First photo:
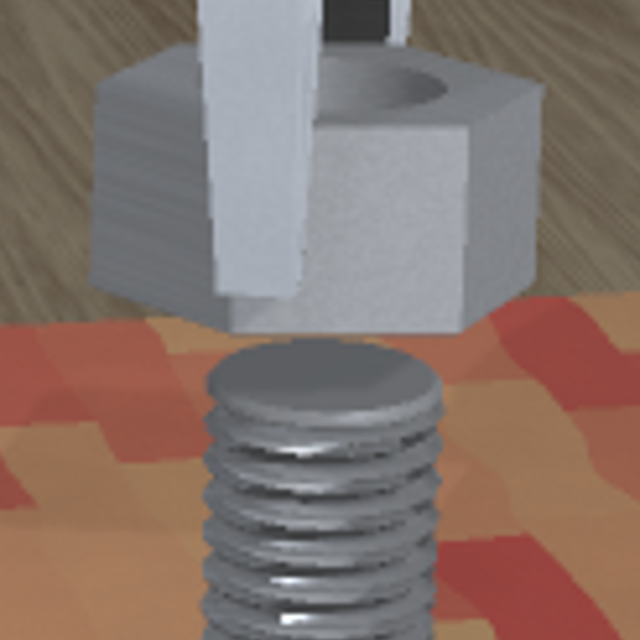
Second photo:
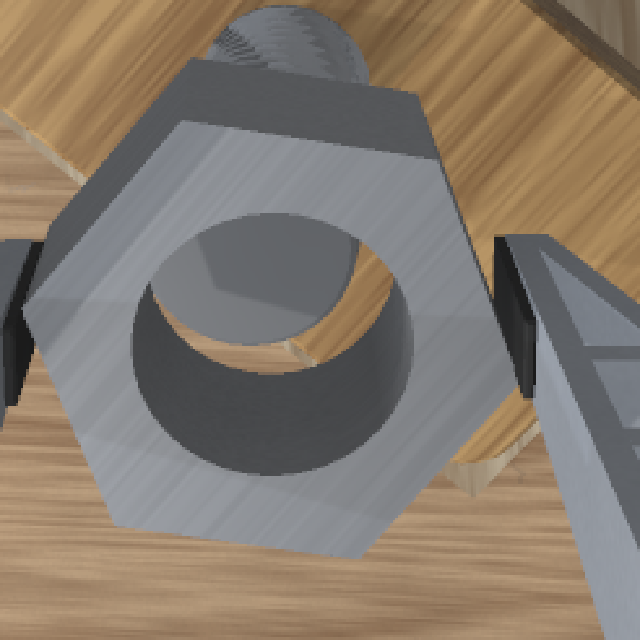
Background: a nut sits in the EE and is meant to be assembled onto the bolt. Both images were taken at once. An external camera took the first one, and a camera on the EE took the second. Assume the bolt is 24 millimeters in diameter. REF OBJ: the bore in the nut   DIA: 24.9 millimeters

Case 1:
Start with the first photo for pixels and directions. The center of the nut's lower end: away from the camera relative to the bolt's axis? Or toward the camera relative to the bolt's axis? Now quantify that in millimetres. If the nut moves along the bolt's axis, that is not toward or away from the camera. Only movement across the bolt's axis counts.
away, 3.6 mm
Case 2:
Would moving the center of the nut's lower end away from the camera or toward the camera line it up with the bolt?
toward
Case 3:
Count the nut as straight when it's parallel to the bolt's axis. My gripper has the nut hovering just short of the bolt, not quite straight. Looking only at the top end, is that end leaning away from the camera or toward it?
Away from the camera.
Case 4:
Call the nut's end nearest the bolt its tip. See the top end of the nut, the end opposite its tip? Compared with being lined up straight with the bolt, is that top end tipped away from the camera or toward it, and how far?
Away from the camera, 5 degrees.
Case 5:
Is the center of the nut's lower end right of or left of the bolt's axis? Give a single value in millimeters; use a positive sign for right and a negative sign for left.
-1.5
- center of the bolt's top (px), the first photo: (325, 375)
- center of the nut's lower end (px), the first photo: (313, 286)
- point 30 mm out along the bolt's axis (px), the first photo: (334, 82)
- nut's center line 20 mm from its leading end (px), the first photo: (320, 87)
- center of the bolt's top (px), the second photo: (246, 246)
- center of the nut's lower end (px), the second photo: (271, 257)
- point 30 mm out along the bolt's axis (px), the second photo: (215, 378)
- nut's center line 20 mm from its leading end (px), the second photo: (272, 344)
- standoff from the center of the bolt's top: 7.9 mm
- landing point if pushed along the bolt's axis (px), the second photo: (277, 228)
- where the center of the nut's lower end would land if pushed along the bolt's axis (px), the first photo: (310, 362)
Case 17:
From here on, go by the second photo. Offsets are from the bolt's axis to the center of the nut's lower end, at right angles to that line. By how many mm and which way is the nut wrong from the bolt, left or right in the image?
2.7 mm right
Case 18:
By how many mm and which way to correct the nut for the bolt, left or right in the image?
2.7 mm left
